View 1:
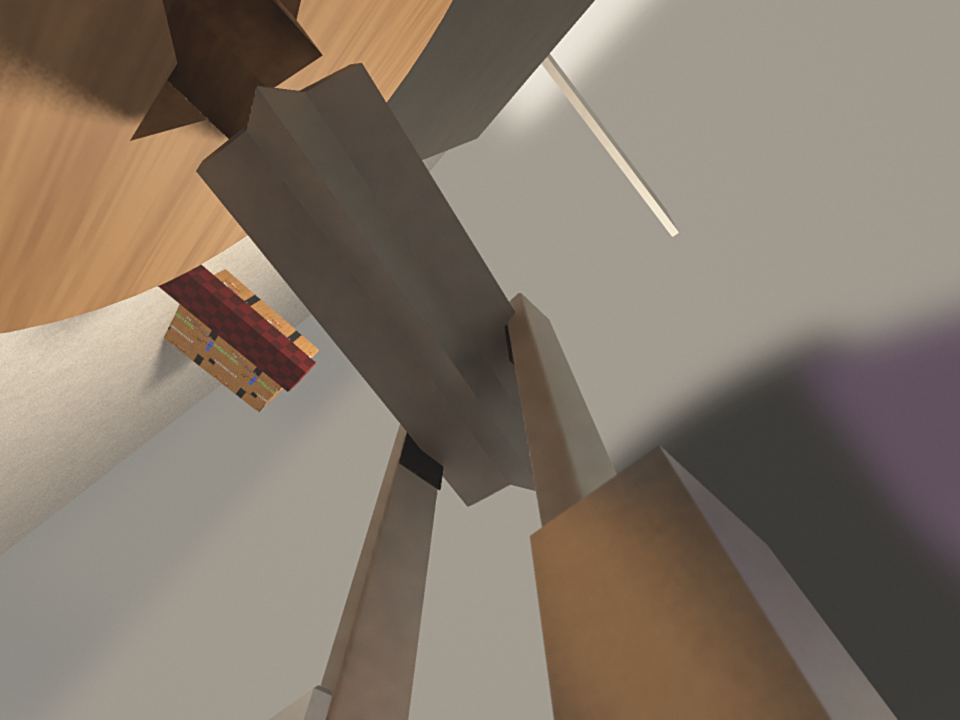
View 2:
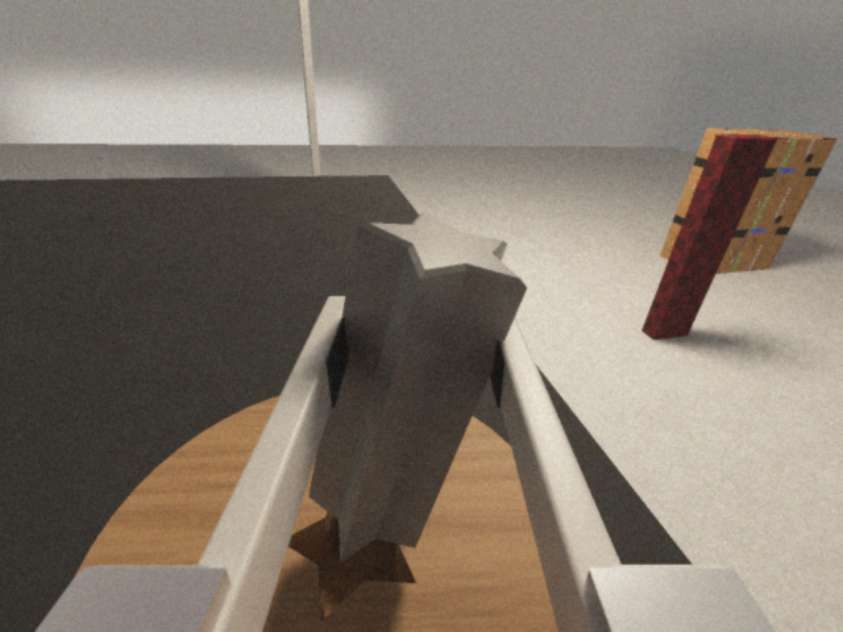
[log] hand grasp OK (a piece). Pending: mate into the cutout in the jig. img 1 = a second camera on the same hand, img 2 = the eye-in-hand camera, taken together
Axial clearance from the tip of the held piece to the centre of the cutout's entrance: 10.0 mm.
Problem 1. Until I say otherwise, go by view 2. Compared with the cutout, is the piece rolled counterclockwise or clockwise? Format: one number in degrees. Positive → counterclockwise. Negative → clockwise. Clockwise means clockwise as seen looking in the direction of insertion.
-4

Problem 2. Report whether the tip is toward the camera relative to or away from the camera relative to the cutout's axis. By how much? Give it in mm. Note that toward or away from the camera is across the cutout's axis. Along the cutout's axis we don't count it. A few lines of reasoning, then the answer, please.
View 2: tip at (368, 508), cutout at (355, 539)
View 1: tip at (283, 121), cutout at (241, 59)
Let g be the gap along the axis, d the offset away from view 2's camera, and s the offset to the right in view 2
s ≈ 5.3 mm
In view 2 it looks 9.3 mm out along the axis: 0.51 g + 0.86 d - 0.03 s = 9.3
In view 1 it looks 12.0 mm out along the axis: 0.87 g + 0.45 d + 0.19 s = 12.0
Solving: g = 10.0 mm, d = 5.1 mm
Answer: Away, 5.1 mm

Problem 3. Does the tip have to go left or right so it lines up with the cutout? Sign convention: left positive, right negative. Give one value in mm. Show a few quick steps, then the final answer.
Tip at (368, 508), cutout at (355, 539)
Gap along the axis ≈ 10.0 mm
Pushed straight in, it lands at (368, 524)
Its miss has a component of 14.3 px right
Scale that way ≈ 2.71 px/mm
Offset = 14.3 / 2.71 = 5.3 mm
Answer: 5.3

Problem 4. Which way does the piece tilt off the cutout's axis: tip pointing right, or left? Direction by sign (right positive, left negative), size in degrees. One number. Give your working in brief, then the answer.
Tip at (368, 508)
50 mm back along its center line: (397, 411)
If it were straight, that would be at (365, 409)
The difference has a component of 32.1 px right
At about 3.25 px/mm, that's 32.1 / 3.25 = 9.9 mm
Its back end leans asin(9.9 / 50) = 11° that way, so its tip points left
Answer: -11
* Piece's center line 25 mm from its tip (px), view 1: (353, 219)
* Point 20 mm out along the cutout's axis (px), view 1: (319, 139)
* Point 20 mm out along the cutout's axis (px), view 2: (353, 505)
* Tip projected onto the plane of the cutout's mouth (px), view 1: (247, 84)
